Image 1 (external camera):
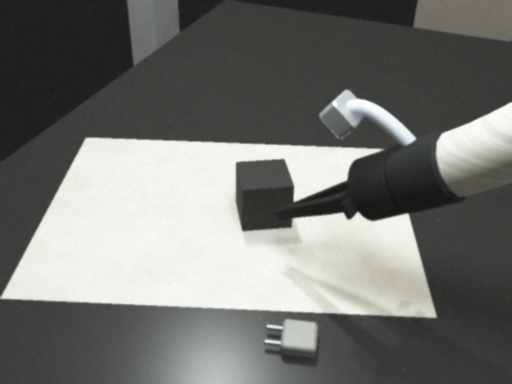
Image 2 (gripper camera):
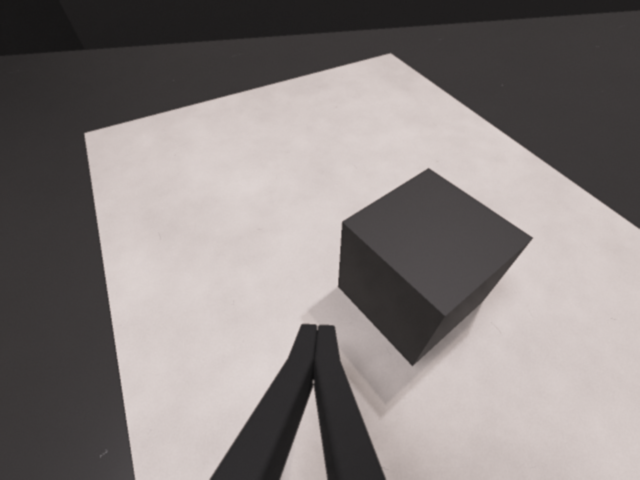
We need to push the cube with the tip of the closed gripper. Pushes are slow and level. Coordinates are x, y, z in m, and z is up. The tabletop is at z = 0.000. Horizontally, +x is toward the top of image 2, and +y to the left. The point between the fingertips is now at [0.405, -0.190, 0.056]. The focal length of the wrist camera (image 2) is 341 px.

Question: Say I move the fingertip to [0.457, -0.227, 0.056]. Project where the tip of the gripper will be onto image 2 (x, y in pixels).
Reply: [395, 231]

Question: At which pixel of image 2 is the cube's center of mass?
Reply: [420, 266]

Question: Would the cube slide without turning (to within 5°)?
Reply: No

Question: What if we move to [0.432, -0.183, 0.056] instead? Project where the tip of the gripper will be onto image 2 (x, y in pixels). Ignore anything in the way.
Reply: [301, 278]

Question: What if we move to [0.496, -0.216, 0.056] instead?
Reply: [365, 176]

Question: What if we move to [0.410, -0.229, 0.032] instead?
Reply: [405, 347]

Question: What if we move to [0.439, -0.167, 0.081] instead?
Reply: [256, 228]

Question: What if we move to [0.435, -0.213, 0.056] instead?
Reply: [370, 271]

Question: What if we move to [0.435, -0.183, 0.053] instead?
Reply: [301, 276]

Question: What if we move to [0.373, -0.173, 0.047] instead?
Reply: [269, 439]

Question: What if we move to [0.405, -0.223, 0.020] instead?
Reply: [389, 368]
